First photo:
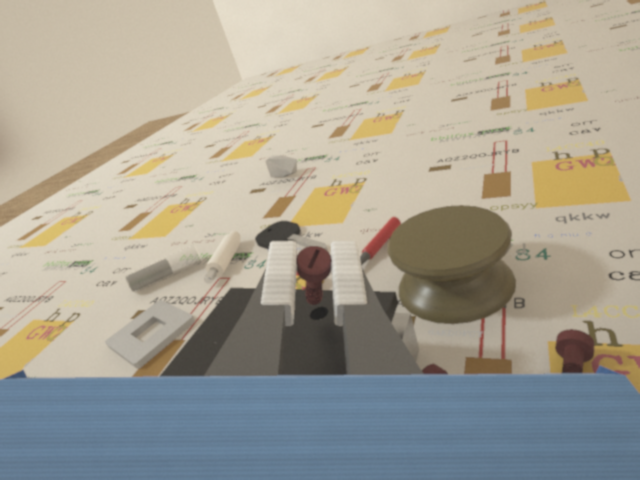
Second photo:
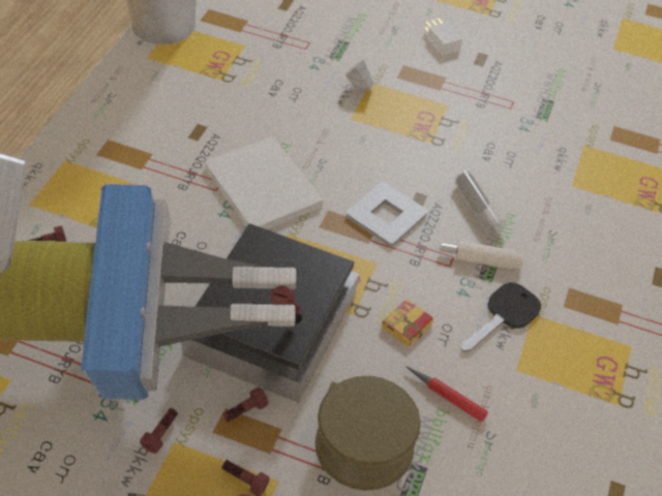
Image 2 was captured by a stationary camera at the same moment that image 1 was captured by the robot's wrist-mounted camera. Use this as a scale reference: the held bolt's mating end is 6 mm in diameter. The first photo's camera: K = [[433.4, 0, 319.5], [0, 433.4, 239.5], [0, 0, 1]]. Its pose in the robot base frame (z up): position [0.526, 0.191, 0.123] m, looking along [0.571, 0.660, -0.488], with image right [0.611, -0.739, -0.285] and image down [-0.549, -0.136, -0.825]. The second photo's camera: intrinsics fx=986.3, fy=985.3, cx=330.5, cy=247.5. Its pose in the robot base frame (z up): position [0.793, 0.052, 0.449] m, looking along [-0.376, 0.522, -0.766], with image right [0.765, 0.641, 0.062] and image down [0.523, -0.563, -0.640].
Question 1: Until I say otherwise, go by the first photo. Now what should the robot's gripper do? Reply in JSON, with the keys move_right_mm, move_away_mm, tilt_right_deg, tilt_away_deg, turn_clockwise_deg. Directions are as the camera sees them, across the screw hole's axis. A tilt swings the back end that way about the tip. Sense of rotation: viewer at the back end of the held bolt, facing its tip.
{"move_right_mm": -0.3, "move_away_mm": 0.2, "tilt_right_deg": -11, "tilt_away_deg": 24, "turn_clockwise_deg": 0}
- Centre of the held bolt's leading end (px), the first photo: (314, 298)
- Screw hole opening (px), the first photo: (319, 313)
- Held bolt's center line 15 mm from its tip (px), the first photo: (313, 274)
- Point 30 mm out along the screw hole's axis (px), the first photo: (293, 246)
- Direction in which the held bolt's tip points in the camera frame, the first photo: [-0.01, 0.63, 0.78]
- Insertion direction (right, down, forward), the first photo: [0.28, 0.82, 0.49]
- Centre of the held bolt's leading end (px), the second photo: (295, 310)
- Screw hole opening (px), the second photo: (295, 318)
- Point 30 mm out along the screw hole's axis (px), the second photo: (297, 283)
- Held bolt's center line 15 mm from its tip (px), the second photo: (286, 301)
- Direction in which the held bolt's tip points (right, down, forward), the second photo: [0.30, 0.38, 0.88]
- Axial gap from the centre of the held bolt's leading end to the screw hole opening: 7 mm
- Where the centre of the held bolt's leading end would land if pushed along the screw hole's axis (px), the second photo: (295, 318)
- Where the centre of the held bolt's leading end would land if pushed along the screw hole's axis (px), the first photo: (319, 313)
